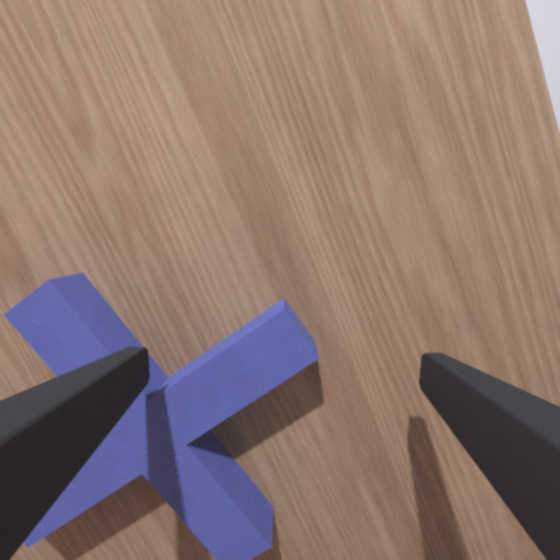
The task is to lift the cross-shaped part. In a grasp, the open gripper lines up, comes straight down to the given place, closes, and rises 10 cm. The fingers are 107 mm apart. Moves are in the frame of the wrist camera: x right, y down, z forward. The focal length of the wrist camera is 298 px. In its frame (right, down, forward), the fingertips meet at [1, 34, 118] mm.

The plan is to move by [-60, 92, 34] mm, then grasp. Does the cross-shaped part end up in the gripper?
No.
